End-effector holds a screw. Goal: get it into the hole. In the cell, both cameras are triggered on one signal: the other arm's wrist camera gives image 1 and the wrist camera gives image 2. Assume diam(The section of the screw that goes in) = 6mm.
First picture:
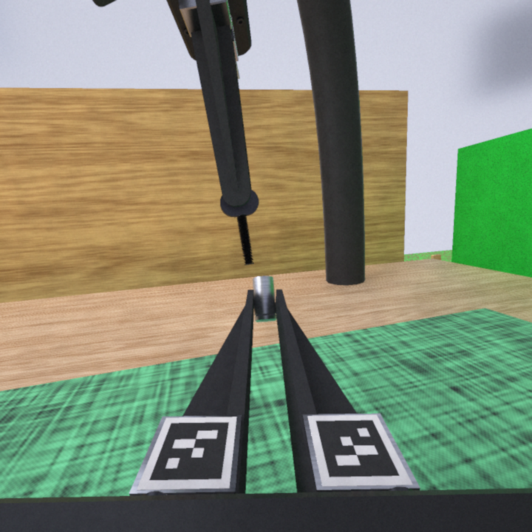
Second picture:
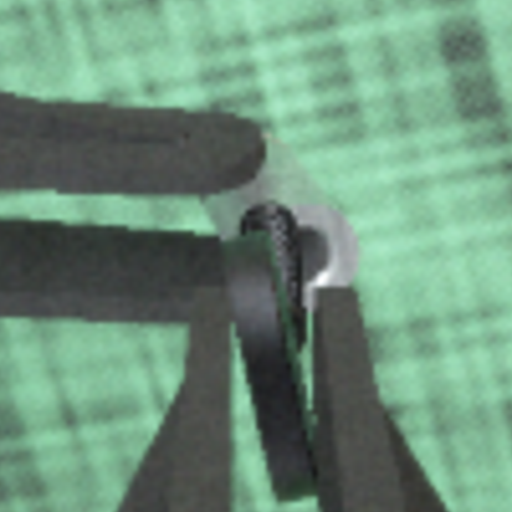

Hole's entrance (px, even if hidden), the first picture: [262, 278]
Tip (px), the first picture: [249, 264]
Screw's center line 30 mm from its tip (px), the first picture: [240, 212]
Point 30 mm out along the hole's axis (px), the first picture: [259, 229]
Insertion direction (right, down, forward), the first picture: [0.07, 0.97, -0.25]
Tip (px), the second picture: [268, 229]
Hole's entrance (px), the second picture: [303, 259]
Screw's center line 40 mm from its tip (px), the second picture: [275, 390]
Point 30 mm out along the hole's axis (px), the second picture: [395, 388]
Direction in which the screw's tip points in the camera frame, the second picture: [-0.01, -0.25, 0.97]
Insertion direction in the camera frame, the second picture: [-0.25, -0.31, 0.92]
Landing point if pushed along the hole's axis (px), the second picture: [249, 202]
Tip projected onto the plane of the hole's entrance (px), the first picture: [249, 277]
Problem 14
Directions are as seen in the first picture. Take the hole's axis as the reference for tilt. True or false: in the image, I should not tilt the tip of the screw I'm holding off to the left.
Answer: False
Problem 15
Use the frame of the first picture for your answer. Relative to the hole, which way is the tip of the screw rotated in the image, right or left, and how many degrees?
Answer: Right, 5 degrees
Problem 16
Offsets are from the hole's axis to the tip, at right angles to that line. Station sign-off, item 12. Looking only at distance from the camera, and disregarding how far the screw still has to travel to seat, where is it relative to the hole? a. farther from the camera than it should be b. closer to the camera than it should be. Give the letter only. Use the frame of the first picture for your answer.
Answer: b
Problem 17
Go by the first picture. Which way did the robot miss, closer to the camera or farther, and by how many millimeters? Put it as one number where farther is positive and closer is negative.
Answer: -5.1 mm
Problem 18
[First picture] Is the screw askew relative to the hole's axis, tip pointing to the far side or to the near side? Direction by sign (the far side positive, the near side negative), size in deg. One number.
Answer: 13
